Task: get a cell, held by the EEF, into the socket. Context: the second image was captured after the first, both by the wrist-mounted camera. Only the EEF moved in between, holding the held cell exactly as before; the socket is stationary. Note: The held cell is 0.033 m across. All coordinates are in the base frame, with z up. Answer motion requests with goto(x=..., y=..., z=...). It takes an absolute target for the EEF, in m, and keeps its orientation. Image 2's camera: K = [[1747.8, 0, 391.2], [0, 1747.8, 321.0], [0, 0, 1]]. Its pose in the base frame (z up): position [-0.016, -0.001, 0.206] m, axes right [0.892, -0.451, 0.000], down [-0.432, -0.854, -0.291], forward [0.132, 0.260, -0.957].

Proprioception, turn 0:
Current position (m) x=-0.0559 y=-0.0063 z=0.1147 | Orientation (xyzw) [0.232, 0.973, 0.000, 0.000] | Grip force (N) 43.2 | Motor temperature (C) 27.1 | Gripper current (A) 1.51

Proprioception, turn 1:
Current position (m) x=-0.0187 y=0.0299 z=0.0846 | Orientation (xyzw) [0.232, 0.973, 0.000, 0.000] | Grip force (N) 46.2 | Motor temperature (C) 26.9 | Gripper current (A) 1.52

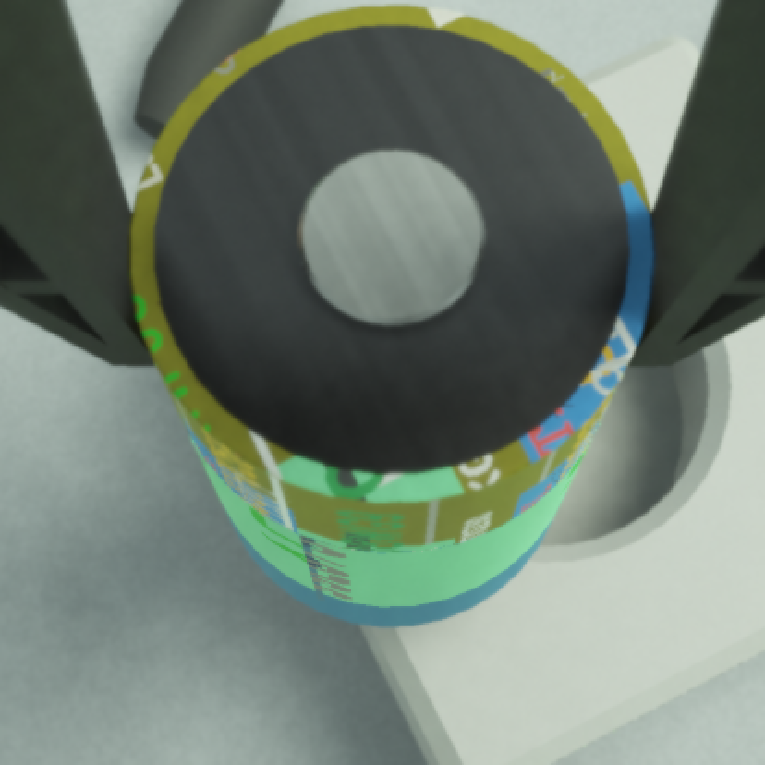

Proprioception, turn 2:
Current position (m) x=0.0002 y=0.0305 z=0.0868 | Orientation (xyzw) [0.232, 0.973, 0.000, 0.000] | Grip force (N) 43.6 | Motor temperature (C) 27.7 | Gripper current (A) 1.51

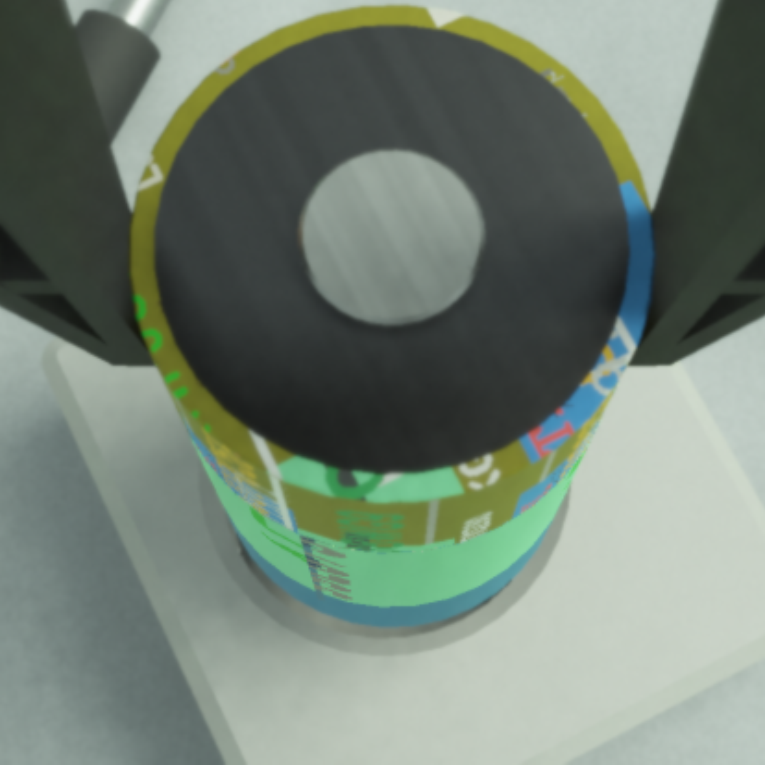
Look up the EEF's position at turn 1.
x=-0.0187 y=0.0299 z=0.0846
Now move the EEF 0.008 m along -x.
goto(x=-0.0078, y=0.0305, z=0.0868)
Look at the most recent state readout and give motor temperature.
27.7 C
